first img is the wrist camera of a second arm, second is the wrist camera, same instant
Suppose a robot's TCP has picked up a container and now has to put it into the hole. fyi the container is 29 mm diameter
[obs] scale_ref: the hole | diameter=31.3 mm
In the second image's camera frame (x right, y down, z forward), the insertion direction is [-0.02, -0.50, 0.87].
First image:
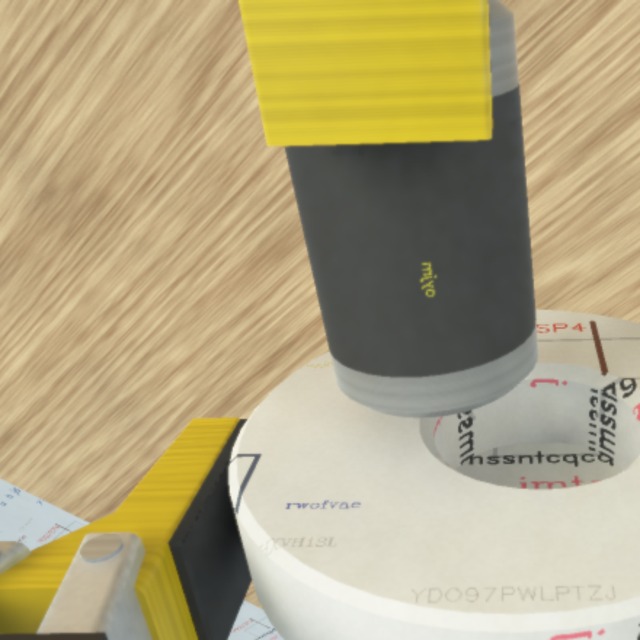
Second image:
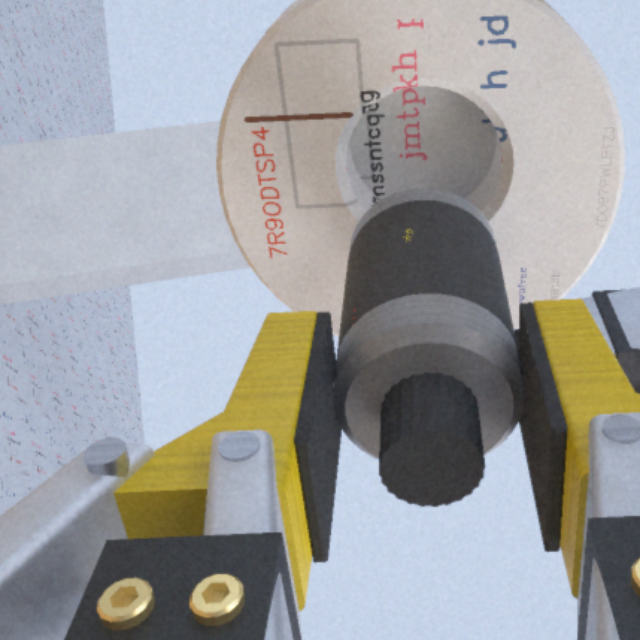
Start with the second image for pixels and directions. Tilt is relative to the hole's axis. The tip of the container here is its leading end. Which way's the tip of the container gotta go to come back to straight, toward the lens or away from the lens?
Away
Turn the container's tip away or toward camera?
away
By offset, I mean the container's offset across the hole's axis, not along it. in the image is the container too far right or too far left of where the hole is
too far left
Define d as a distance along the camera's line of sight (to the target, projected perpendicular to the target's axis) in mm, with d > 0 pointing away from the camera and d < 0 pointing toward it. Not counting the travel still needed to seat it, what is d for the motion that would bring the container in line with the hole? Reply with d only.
-14
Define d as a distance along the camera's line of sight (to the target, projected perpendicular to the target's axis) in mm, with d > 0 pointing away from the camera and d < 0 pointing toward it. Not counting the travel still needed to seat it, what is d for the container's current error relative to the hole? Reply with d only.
14
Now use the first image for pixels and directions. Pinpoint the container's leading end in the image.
(439, 372)
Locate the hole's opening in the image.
(539, 417)
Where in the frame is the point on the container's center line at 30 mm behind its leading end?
(408, 161)
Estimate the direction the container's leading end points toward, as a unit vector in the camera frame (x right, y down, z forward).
[0.09, 0.87, 0.49]
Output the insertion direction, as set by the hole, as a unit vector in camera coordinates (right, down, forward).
[0.03, 0.87, 0.49]
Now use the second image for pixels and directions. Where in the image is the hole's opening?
(424, 168)
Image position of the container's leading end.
(423, 250)
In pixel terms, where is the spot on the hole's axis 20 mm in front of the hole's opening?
(427, 208)
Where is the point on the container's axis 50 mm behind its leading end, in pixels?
(430, 422)
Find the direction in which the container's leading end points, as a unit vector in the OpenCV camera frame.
[-0.02, -0.55, 0.83]
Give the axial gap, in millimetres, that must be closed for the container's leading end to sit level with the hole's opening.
7 mm
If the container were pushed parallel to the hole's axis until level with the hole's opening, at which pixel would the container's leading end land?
(422, 234)
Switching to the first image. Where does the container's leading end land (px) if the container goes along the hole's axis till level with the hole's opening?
(442, 415)
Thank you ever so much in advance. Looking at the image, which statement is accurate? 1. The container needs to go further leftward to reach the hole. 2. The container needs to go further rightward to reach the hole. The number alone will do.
2
